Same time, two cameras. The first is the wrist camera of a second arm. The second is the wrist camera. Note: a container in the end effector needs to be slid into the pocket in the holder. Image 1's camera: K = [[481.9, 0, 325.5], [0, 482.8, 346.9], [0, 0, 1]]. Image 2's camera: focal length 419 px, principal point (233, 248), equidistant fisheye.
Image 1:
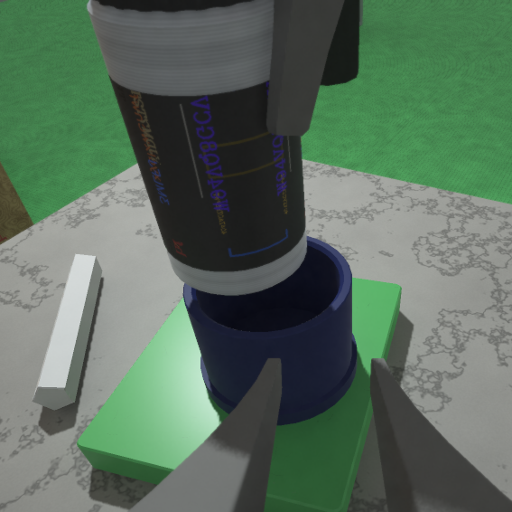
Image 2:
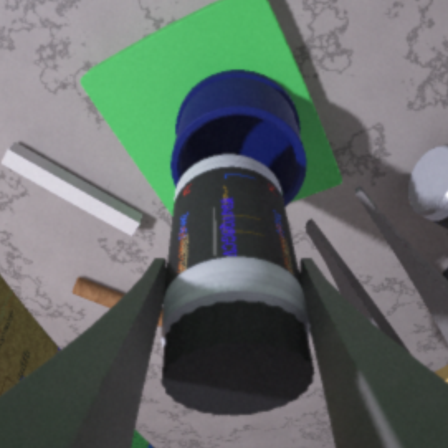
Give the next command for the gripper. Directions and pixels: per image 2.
Swing the container's rear end 2 deg left, pivoting on its leading end. Move the container 4.1 mm right and 5.9 mm closer to the camera. Then slide it straight in.
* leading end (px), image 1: (240, 254)
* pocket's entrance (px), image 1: (268, 278)
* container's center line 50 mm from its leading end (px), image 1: (207, 77)
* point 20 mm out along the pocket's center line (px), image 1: (259, 224)
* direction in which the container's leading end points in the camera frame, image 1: [0.02, 0.66, 0.75]
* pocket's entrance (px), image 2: (238, 170)
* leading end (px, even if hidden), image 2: (228, 198)
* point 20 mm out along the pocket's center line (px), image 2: (239, 198)
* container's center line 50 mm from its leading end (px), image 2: (233, 297)
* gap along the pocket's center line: 11.1 mm
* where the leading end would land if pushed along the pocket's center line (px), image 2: (228, 182)
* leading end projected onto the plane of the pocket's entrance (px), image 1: (245, 282)
